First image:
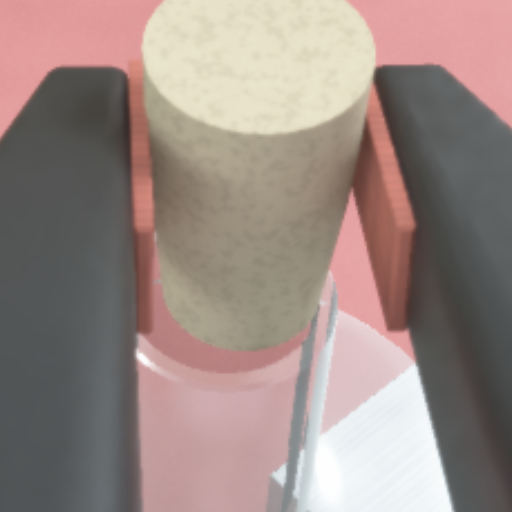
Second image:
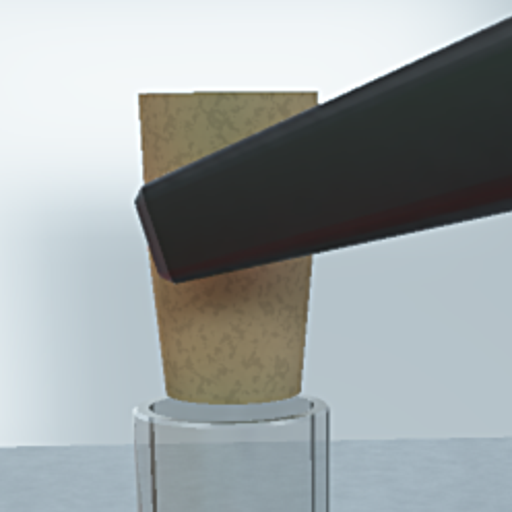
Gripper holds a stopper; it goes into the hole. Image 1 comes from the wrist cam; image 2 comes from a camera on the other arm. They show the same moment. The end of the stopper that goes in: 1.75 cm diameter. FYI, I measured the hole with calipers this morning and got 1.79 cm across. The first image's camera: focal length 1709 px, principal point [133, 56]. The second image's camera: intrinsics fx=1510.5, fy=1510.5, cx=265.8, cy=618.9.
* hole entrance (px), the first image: [223, 292]
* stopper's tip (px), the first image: [241, 285]
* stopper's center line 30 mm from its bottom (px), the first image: [258, 55]
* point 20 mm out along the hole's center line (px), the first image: [233, 148]
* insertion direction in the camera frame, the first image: [-0.01, 0.71, 0.70]
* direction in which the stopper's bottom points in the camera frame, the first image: [0.00, 0.71, 0.71]
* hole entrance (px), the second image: [231, 405]
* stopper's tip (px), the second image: [233, 392]
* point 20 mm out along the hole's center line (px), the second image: [227, 214]
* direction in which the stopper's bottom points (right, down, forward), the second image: [0.01, 0.95, 0.32]
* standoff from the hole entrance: 1 mm
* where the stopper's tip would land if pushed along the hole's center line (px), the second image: [233, 403]
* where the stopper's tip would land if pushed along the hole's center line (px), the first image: [240, 293]

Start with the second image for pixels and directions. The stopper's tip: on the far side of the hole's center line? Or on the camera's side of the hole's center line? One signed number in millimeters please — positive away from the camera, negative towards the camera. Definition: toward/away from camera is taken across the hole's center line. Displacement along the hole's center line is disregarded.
2

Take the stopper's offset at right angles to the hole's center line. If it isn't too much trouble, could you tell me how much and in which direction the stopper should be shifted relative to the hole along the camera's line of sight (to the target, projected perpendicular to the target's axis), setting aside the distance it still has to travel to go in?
2 mm toward the camera

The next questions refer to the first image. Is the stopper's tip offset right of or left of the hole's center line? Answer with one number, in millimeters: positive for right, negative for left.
2
